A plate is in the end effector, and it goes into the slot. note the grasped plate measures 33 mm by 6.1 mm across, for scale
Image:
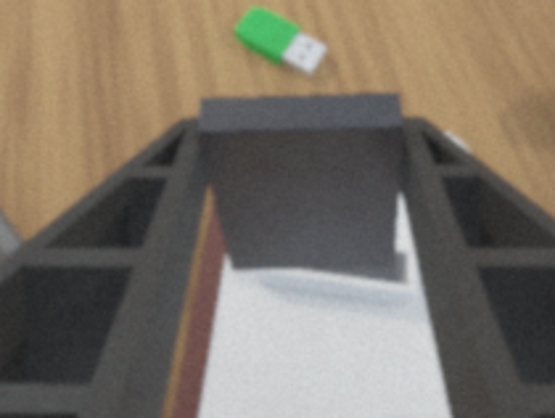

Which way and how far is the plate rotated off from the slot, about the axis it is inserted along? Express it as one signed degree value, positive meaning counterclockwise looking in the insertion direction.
+6°
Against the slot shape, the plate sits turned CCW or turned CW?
CCW
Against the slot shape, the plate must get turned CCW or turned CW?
CW
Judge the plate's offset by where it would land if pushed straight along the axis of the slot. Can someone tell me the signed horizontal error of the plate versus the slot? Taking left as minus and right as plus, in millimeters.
-5 mm
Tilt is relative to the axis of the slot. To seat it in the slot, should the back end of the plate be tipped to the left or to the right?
right
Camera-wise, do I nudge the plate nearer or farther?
farther
